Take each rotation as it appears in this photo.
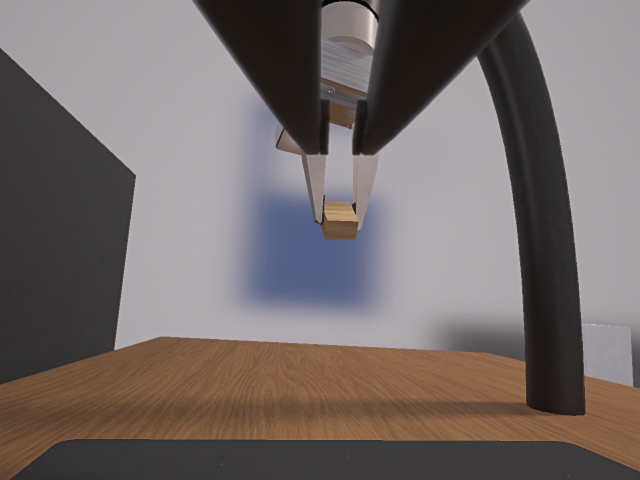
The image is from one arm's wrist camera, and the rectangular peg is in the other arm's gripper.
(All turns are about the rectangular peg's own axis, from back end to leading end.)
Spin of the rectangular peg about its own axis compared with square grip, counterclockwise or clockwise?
counterclockwise

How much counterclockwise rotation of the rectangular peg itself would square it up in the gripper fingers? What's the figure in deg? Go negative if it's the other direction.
-13
